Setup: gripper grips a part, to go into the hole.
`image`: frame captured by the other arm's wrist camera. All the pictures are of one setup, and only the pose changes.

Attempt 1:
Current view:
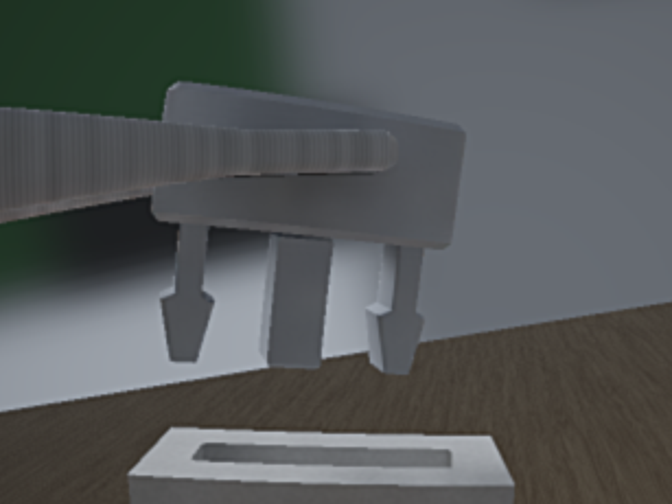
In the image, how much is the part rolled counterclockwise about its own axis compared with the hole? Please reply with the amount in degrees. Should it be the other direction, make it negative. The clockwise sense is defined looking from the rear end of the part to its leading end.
17

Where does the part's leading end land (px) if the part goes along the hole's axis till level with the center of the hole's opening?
(289, 454)

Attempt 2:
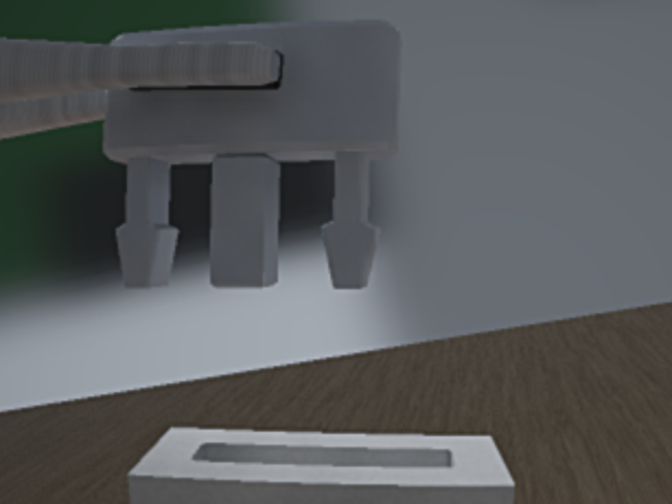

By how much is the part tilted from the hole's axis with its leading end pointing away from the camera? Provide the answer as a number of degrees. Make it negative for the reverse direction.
-3

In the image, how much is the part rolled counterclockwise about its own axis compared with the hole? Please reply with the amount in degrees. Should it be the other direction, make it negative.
-5

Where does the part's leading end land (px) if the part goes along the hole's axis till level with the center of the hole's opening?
(246, 453)
